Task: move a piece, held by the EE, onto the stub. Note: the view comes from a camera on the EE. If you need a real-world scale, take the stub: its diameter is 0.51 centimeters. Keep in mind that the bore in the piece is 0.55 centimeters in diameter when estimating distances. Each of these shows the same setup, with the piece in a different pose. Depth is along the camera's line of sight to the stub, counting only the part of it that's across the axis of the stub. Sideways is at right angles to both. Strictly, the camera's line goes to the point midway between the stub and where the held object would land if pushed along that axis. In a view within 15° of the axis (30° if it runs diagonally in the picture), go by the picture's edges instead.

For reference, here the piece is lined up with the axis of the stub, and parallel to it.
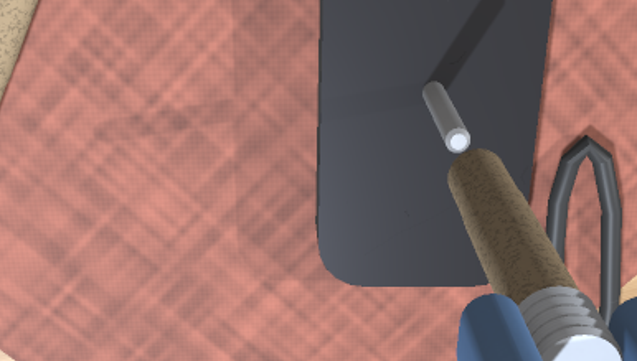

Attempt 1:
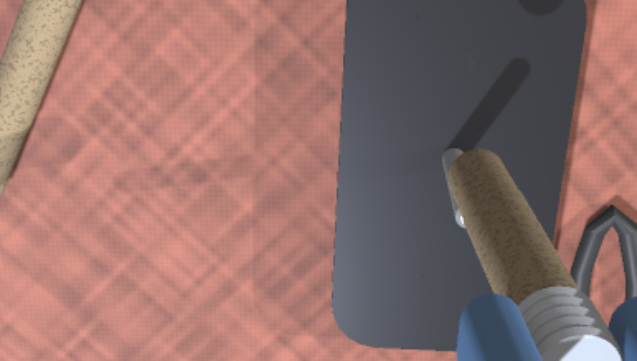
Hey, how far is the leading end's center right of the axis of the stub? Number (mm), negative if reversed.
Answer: 3.4

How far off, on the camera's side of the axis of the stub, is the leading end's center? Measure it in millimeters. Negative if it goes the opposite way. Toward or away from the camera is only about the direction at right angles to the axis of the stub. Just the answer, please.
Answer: 10.7

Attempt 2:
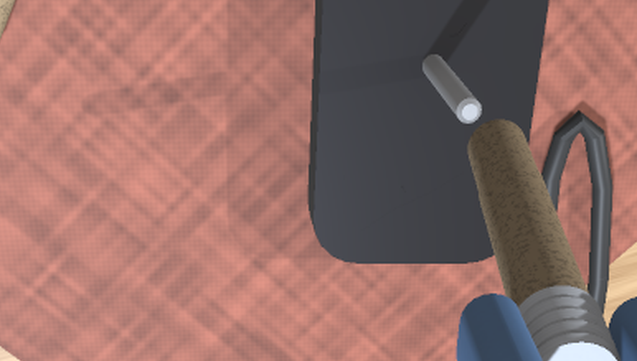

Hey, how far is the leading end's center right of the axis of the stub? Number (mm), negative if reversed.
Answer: -0.1

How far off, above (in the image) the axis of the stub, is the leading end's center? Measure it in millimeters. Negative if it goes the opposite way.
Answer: 0.0

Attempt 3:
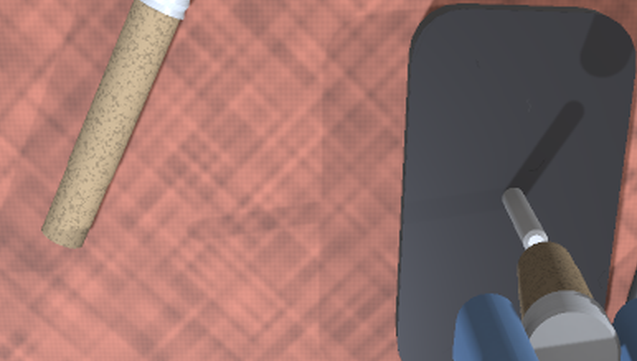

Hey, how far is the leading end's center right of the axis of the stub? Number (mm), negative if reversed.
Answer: -0.8

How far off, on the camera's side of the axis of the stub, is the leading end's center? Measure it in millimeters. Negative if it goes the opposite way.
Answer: 1.3
